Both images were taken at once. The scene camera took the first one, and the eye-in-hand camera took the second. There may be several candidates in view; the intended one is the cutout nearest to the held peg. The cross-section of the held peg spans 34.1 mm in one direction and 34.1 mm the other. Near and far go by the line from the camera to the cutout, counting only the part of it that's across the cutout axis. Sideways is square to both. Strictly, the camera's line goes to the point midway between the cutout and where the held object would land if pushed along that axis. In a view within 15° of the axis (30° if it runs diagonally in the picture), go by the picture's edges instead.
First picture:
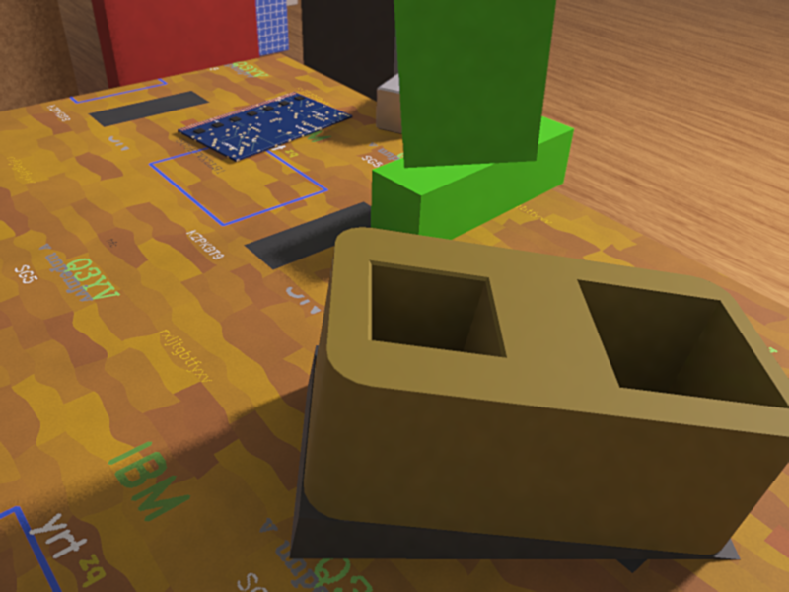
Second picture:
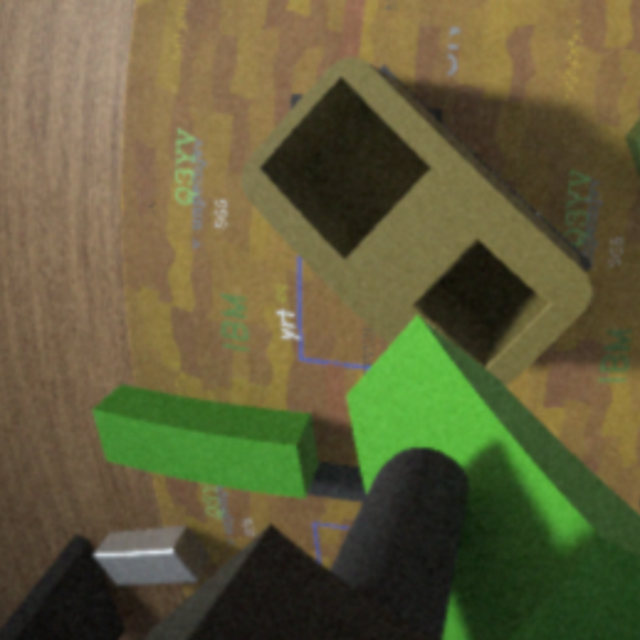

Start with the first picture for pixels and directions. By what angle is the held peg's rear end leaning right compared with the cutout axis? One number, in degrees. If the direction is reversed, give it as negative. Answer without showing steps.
-10

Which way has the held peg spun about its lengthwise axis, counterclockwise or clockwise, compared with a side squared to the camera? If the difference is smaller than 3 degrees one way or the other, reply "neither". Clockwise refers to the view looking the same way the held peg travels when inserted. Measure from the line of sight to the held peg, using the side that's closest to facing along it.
Counterclockwise

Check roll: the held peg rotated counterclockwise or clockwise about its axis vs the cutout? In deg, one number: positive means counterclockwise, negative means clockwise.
1

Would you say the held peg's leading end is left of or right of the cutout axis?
Left

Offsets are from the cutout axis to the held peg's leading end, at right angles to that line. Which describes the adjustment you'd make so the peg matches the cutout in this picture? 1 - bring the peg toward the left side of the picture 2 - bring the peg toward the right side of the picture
2

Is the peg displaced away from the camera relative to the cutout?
Yes

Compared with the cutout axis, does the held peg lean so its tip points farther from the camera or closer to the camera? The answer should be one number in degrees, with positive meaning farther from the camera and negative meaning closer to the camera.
18
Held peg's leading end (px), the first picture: (464, 123)
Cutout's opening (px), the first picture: (433, 305)
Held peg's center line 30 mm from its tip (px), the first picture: (467, 21)
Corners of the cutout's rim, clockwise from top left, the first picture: (371, 262), (486, 278), (503, 355), (371, 338)
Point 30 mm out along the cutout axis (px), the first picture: (458, 216)
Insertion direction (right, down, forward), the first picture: [-0.18, 0.79, 0.58]
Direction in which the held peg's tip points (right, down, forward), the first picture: [0.06, 0.62, 0.78]
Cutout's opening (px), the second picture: (481, 305)
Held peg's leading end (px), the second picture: (424, 387)
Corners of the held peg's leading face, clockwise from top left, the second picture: (417, 314), (498, 378), (431, 454), (346, 394)
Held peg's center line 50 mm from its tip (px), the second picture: (464, 458)
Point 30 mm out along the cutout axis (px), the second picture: (474, 327)
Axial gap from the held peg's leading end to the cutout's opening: 47 mm
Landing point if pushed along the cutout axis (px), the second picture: (445, 343)
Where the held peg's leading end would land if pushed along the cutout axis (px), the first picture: (428, 264)

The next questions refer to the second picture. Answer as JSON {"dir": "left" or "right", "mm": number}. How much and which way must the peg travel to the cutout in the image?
{"dir": "right", "mm": 7}

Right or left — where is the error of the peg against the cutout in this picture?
Left
